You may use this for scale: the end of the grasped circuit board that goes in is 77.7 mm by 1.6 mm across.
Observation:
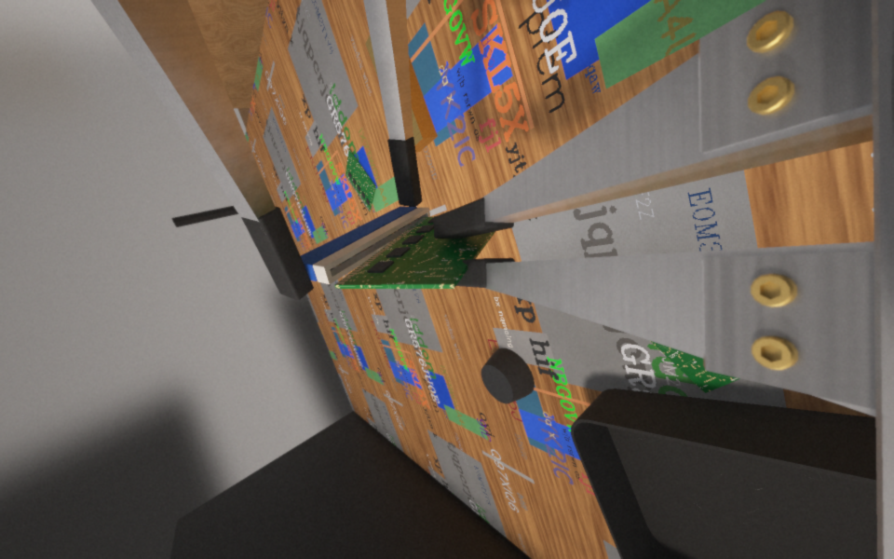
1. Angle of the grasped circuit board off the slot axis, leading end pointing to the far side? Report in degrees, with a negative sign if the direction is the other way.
-2
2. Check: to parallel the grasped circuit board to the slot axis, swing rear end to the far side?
no
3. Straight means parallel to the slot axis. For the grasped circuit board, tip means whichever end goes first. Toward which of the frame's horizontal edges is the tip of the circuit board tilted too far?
Toward the bottom edge
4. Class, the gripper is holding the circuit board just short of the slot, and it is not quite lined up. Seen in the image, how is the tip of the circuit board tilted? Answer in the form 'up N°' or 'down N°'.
down 9°
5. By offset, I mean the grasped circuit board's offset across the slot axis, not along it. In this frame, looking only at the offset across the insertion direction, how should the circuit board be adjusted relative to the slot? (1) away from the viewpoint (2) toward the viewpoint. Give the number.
1
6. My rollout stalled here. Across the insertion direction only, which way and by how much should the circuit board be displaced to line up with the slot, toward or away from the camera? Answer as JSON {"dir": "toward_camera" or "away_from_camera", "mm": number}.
{"dir": "away_from_camera", "mm": 9}
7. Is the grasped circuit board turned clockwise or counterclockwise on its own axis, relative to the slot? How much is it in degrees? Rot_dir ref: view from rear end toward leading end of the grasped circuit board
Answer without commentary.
2° counterclockwise
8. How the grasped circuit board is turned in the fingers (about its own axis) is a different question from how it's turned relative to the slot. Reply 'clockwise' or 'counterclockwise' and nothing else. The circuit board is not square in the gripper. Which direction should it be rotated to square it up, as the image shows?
clockwise
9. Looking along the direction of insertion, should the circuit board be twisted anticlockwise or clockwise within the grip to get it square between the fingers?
clockwise
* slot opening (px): [388, 239]
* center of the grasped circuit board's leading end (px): [387, 246]
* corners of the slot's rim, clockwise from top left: [329, 269], [427, 212], [428, 218], [332, 277]
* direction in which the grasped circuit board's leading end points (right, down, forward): [-0.89, 0.02, 0.46]
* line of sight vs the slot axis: 51°
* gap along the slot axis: 7 mm
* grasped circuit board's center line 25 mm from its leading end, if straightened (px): [430, 251]
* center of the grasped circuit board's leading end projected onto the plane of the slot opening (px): [376, 245]
